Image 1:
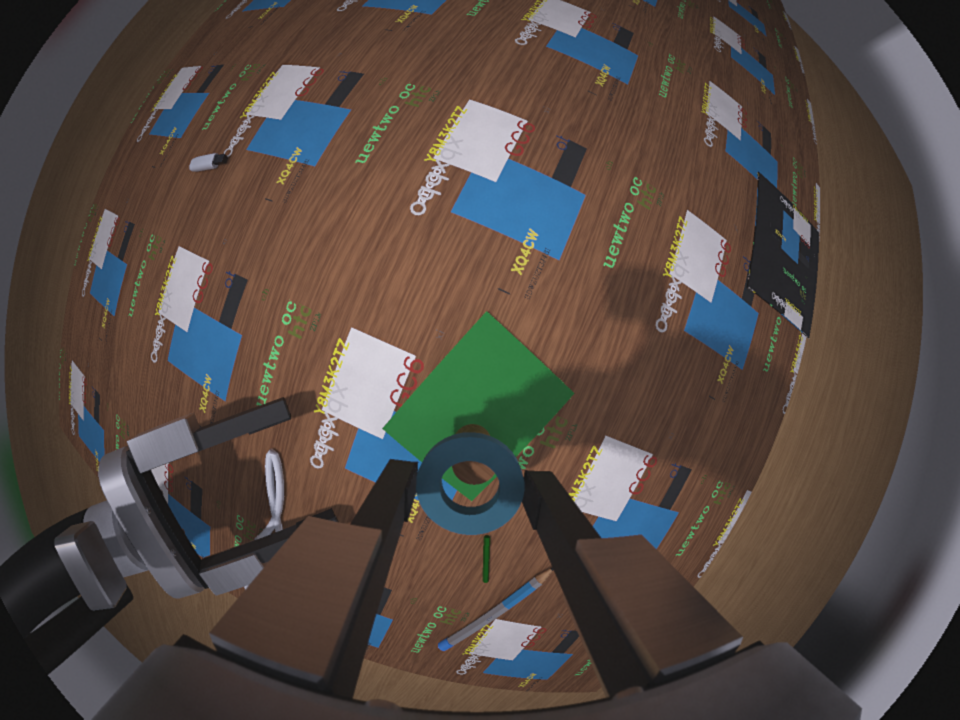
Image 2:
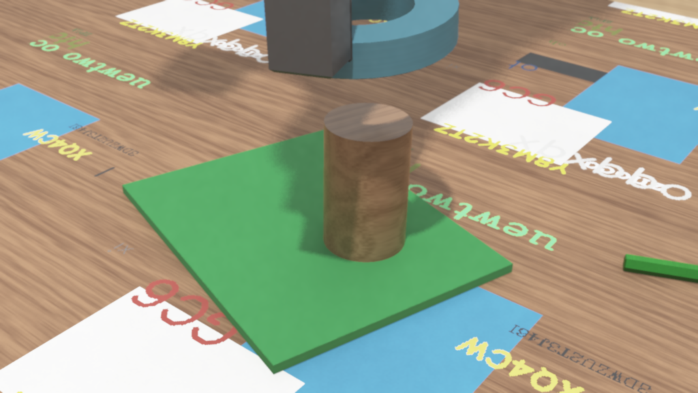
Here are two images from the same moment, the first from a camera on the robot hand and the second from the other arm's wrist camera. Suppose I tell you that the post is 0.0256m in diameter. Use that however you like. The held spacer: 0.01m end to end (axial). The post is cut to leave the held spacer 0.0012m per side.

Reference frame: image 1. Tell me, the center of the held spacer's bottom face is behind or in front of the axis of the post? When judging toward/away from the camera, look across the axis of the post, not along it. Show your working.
Image 1: leading end at (470, 481), post at (474, 464)
Image 2: leading end at (363, 39), post at (368, 121)
Let g be the gap along the axis, d the offset away from image 1's camera, and s the offset to the right in image 1
s ≈ -2.9 mm
In image 1 it looks 8.2 mm out along the axis: 0.38 g + 0.92 d + 0.02 s = 8.2
In image 2 it looks 21.9 mm out along the axis: 0.9 g - 0.06 d + 0.43 s = 21.9
Solving: g = 25.6 mm, d = -1.6 mm
Final answer: in front
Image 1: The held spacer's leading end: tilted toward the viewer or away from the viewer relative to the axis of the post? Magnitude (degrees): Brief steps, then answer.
If it were straight, the held spacer would be seen about 25° from end-on
It's seen about 22° from end-on
Its rear end leans 25 - 22 = 3° toward the viewer, so its leading end points away from the viewer
Final answer: away, 3°
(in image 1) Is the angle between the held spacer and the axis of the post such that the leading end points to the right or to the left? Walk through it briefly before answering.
Leading end at (470, 481)
10 mm back along its center line: (469, 489)
If it were straight, that would be at (471, 490)
The difference has a component of 1.2 px to the left
At about 2.18 px/mm, that's 1.2 / 2.18 = 0.6 mm
Its rear end leans asin(0.6 / 10) = 3° that way, so its leading end points to the right
Final answer: right
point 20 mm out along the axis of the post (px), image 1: (476, 479)
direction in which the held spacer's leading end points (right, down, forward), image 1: [0.00, -0.01, 1.00]
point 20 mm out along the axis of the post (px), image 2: (370, 55)
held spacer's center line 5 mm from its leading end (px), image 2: (362, 21)
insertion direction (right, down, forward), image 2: [-0.02, 0.86, 0.51]
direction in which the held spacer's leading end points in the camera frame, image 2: [0.05, 0.84, 0.54]
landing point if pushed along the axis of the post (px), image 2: (360, 125)
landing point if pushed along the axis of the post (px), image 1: (469, 462)
